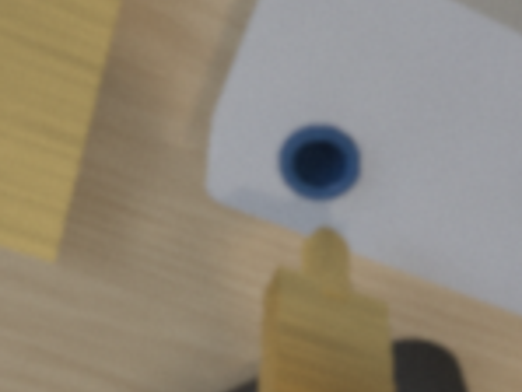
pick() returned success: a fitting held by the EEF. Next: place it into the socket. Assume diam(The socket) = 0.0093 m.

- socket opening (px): (320, 166)
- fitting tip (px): (325, 237)
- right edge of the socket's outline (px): (348, 167)
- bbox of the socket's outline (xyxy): [291, 141, 348, 190]
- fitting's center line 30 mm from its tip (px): (326, 369)
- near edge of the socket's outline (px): (320, 141)
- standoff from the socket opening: 6.8 mm
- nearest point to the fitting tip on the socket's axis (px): (319, 193)
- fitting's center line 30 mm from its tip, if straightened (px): (324, 370)
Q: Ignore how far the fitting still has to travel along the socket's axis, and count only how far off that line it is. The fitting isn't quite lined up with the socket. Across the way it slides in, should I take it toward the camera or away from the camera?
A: toward
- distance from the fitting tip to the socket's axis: 8.7 mm
